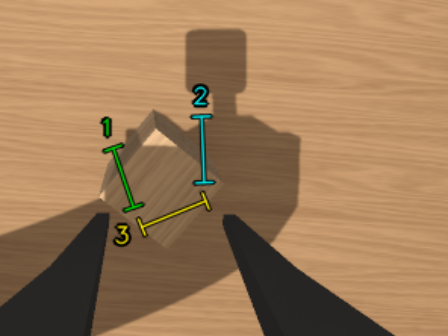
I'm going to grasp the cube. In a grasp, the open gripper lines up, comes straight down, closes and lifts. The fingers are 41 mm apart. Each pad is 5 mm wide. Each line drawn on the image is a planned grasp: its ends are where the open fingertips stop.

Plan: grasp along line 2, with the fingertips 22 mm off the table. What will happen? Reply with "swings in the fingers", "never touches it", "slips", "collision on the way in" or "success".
collision on the way in
